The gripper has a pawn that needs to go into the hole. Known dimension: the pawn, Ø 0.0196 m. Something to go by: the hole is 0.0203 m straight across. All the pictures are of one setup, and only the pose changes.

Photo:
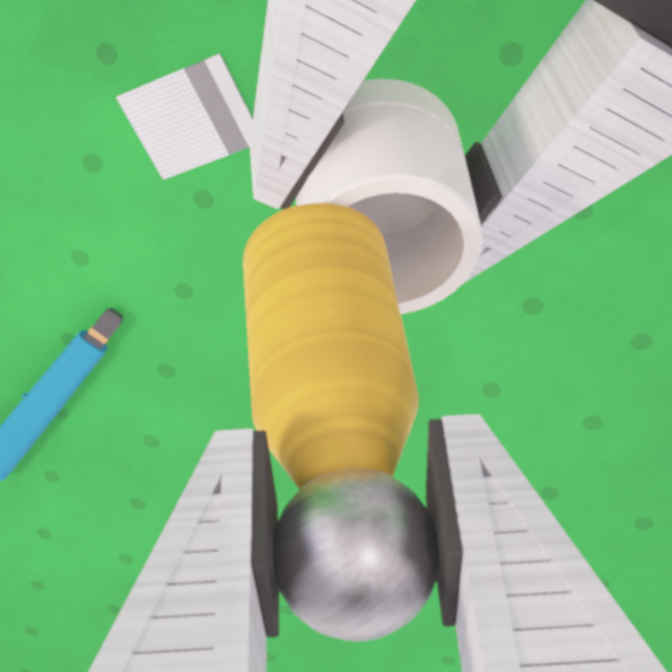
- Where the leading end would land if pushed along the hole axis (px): (314, 254)

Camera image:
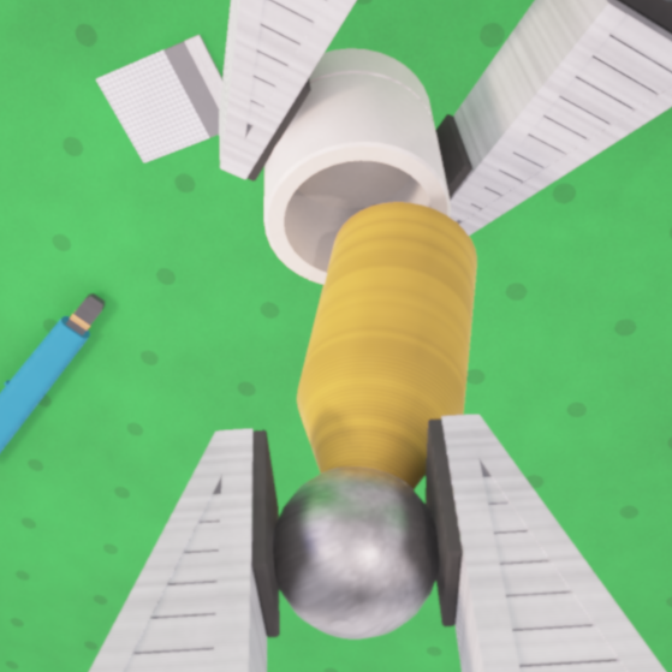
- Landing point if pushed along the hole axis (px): (402, 241)

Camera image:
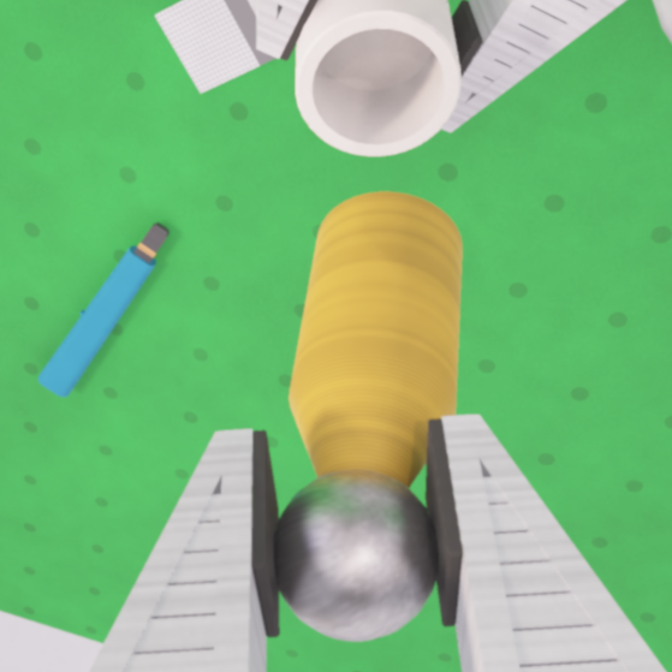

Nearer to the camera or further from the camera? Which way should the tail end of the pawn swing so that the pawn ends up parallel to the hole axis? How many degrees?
Nearer, 2°
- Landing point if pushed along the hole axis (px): (379, 116)

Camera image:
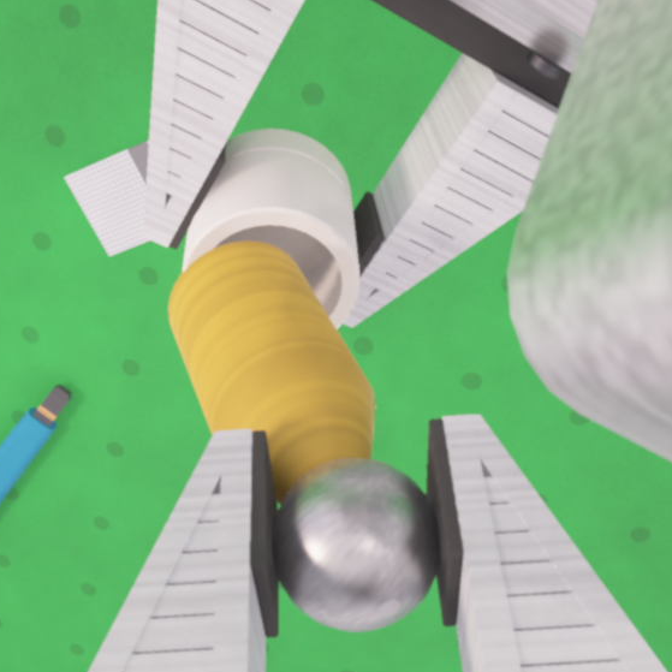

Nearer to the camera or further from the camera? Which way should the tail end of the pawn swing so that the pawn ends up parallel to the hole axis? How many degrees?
Further, 3°
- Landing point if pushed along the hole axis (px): (238, 285)

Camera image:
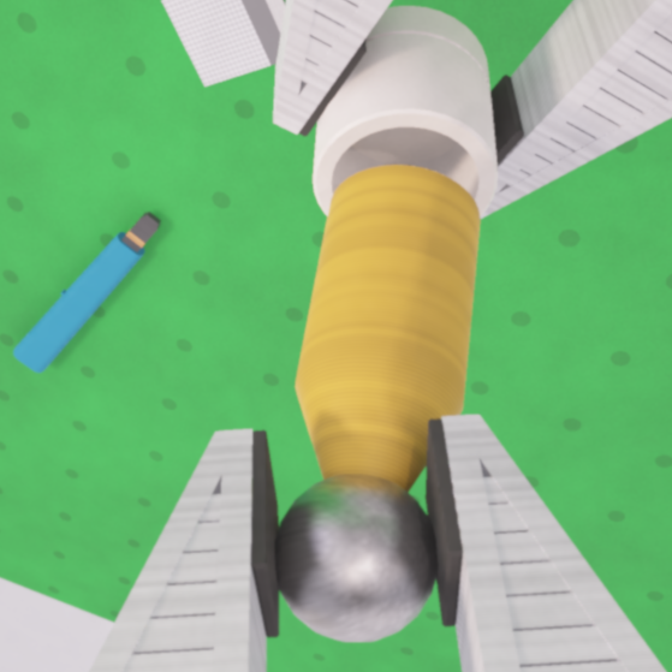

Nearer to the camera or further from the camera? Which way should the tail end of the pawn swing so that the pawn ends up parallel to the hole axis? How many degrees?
Nearer, 7°
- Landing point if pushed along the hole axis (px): (404, 170)
